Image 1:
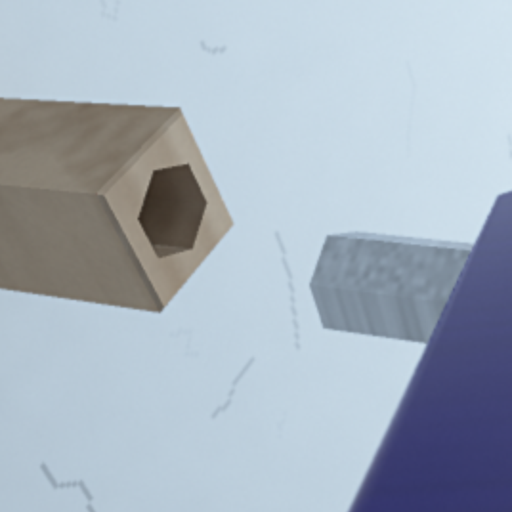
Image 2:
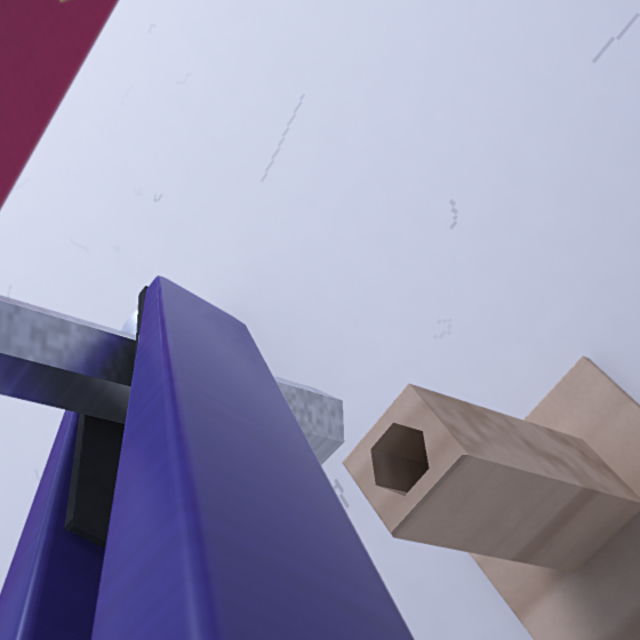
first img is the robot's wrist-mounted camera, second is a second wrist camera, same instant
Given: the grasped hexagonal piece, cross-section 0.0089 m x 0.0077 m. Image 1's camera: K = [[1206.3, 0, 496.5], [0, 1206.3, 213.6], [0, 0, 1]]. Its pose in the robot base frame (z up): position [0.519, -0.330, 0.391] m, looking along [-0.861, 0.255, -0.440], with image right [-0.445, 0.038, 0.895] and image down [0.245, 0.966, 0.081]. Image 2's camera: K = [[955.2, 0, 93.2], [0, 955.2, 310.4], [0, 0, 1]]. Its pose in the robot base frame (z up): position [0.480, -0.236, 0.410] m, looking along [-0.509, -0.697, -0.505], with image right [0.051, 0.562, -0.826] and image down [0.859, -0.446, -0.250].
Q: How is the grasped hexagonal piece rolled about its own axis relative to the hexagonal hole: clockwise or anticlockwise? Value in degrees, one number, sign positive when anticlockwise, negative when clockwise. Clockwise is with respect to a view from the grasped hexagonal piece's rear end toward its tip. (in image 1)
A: -6
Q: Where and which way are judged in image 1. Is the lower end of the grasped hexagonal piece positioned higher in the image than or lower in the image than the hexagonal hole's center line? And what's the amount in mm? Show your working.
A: Tip at [340, 279], hexagonal hole at [173, 210]
Gap along the axis ≈ 18.5 mm
Pushed straight in, it lands at [168, 257]
Its miss has a component of 47.5 px toward the bottom of the picture
Scale that way ≈ 11.13 px/mm
Offset = 47.5 / 11.13 = 4.3 mm
So: lower, 4.3 mm
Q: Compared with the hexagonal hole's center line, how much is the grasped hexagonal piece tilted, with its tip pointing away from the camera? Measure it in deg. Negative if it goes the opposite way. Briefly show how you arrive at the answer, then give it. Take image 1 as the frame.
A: If it were straight, the grasped hexagonal piece would be seen about 57° from end-on
It's seen about 57° from end-on
Its rear end leans 57 - 57 = 0°
So: 0
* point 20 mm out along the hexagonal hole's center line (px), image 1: [361, 229]
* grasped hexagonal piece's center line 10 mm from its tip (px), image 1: [445, 292]
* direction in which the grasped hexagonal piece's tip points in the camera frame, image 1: [-0.89, -0.08, 0.44]
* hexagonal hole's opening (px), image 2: [398, 458]
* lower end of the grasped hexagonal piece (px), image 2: [315, 427]
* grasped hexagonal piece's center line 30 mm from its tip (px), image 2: [81, 365]
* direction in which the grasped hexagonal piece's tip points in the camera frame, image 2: [0.83, 0.25, 0.51]
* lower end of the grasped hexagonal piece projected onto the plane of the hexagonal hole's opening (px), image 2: [428, 457]
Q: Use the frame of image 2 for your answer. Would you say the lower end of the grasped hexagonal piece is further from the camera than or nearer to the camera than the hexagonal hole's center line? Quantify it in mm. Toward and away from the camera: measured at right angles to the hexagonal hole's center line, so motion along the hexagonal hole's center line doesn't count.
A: nearer, 4.2 mm
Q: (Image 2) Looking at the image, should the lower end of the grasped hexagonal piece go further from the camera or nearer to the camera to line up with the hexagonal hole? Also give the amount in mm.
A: further, 4.2 mm
